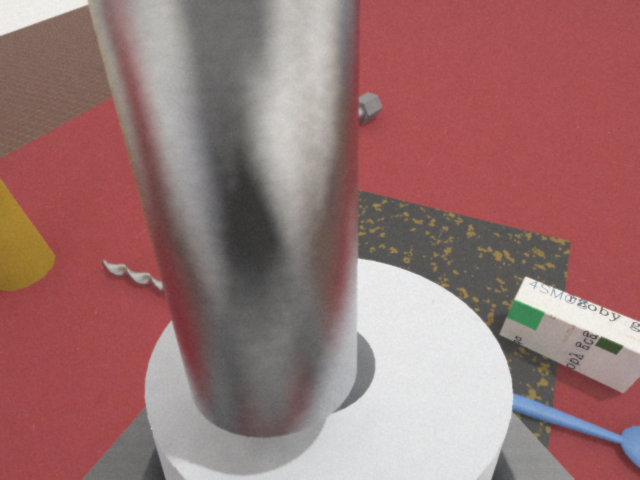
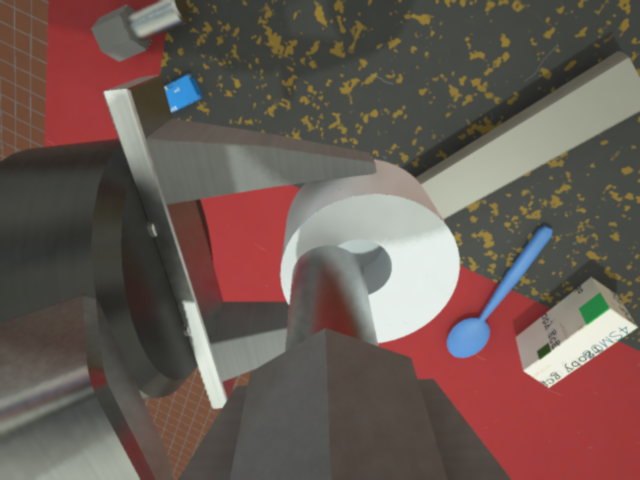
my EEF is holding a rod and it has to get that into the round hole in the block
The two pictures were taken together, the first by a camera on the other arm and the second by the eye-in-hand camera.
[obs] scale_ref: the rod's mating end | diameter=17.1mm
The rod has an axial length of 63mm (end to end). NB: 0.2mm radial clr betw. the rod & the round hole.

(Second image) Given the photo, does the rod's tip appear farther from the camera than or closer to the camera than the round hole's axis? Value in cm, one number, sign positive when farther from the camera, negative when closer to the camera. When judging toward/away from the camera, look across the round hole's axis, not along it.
-0.3
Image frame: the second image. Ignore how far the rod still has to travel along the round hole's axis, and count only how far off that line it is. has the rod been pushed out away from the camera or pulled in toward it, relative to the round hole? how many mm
pulled in toward the camera, 3 mm
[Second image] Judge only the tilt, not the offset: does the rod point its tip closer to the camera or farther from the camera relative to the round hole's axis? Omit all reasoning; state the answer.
farther
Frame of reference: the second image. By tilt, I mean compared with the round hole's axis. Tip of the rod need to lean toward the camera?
Yes
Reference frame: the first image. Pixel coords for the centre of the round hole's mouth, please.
[307, 359]
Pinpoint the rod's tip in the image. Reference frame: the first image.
[275, 374]
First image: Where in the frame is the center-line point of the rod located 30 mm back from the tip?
[239, 70]
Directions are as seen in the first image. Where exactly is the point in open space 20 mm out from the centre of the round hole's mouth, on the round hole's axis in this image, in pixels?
[304, 218]
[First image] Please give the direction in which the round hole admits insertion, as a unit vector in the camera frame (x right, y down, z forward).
[0.00, 0.88, 0.48]
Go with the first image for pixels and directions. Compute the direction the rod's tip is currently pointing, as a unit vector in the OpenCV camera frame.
[0.04, 0.88, 0.47]
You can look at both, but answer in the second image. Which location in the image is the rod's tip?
[327, 273]
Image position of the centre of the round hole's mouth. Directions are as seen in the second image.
[358, 269]
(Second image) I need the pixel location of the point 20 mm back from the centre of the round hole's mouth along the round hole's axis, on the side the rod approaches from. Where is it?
[366, 320]
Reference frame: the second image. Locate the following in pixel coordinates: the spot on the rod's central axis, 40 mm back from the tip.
[335, 409]
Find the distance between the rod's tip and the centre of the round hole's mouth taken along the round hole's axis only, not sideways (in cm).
0.5 cm
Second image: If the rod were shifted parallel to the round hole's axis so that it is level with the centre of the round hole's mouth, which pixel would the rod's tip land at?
[327, 262]
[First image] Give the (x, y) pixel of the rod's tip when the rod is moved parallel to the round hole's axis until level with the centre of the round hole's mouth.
[278, 409]
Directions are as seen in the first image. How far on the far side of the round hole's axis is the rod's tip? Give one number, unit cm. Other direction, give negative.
-0.7
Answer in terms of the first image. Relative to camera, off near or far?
Near
